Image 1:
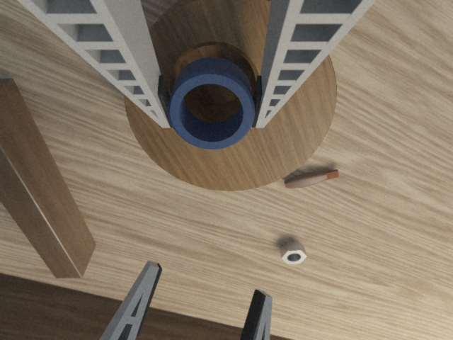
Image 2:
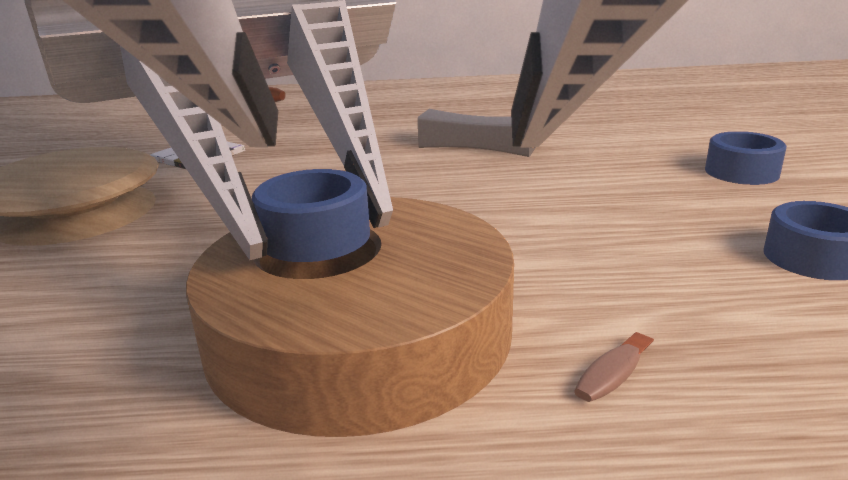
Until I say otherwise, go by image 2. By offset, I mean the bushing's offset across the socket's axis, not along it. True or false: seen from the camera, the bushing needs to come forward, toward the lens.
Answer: False
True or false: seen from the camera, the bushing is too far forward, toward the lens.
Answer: True
